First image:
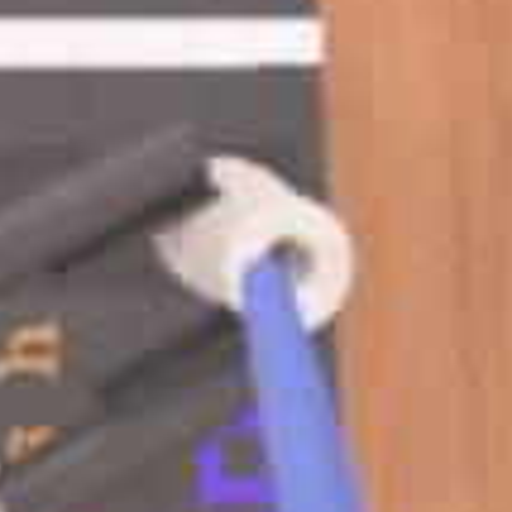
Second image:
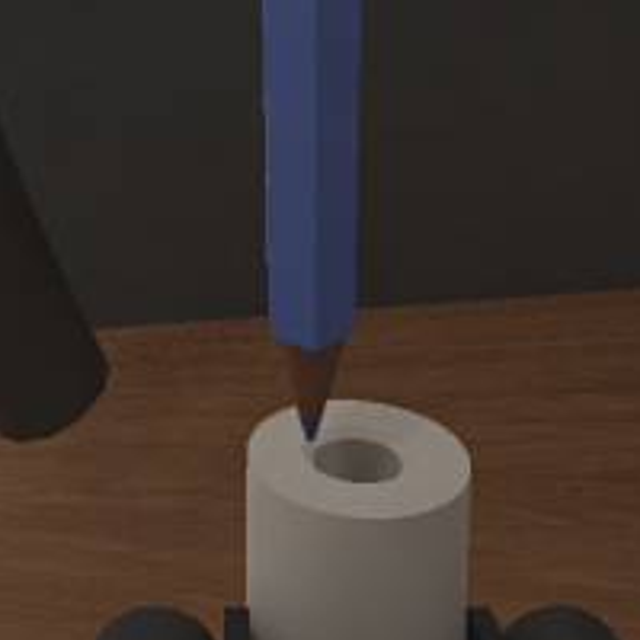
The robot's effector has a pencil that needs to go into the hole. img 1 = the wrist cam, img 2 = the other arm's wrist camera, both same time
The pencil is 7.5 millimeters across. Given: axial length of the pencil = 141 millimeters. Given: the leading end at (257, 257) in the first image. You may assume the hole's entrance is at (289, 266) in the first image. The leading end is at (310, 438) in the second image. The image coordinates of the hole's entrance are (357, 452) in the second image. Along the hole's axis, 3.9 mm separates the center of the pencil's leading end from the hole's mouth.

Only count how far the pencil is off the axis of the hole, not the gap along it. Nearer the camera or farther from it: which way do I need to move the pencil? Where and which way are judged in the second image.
Farther from it.
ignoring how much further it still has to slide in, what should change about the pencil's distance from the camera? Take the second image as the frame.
make it farther
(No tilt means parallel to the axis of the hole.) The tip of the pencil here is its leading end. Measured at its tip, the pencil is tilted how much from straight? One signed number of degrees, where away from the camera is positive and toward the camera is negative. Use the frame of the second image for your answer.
+15°
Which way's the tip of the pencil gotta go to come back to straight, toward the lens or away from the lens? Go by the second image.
Toward
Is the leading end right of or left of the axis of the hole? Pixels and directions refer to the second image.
Left
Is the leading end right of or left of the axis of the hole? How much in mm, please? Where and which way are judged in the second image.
Left, 4.1 mm
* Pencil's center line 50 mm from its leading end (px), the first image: (288, 384)
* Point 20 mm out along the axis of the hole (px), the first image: (340, 297)
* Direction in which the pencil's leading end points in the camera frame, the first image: [0.01, -0.04, 1.00]
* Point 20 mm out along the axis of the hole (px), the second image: (362, 237)
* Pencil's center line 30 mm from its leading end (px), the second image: (310, 118)
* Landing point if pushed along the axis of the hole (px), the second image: (309, 481)
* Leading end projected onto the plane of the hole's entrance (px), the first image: (249, 252)
